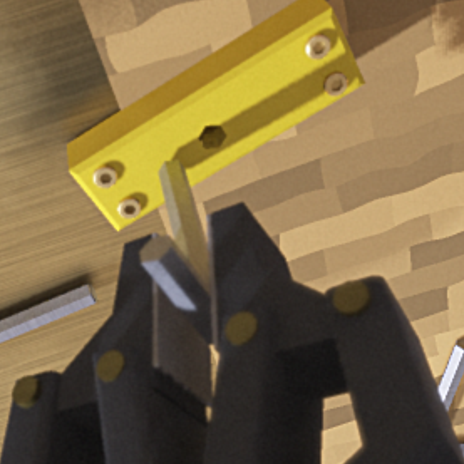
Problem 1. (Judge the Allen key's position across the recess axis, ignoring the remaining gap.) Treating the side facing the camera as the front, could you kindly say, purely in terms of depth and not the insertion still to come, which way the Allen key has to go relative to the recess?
Toward the front
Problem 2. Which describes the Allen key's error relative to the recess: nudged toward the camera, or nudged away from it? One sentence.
It's nudged away from the camera.
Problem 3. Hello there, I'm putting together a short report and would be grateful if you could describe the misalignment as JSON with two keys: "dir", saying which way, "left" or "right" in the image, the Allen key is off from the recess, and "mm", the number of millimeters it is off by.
{"dir": "left", "mm": 9.8}
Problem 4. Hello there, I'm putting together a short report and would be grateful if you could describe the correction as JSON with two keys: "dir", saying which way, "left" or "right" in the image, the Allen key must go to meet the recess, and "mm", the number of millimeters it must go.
{"dir": "right", "mm": 9.8}
